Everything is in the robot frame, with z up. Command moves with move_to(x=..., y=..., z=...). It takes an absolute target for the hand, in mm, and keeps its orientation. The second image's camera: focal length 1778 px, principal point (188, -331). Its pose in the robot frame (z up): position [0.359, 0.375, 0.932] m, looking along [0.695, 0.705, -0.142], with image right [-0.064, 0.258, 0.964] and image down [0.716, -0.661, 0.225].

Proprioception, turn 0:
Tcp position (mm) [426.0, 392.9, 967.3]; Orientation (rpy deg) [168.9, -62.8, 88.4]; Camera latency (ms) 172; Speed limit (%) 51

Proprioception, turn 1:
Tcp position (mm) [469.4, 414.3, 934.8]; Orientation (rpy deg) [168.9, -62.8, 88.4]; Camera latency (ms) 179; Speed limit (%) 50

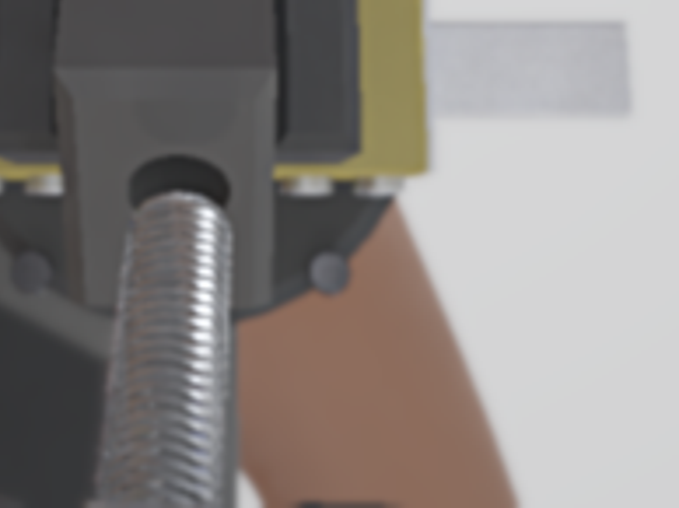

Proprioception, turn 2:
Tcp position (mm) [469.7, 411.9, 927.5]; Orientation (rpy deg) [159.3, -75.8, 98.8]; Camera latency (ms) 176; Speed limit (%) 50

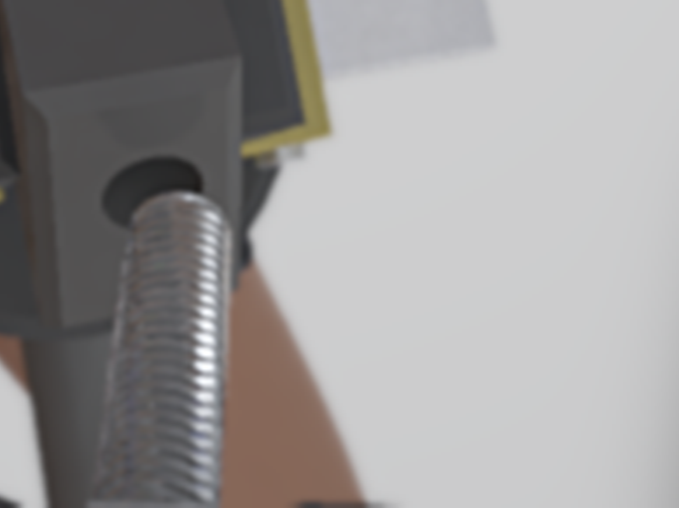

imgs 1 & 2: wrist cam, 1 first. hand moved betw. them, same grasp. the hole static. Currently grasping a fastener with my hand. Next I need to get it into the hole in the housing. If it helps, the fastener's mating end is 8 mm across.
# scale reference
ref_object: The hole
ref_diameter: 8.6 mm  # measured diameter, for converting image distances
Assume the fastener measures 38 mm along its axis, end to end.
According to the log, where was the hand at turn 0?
[426.0, 392.9, 967.3]
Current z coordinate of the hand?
927.5
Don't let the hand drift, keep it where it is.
move_to(x=469.7, y=411.9, z=927.5)
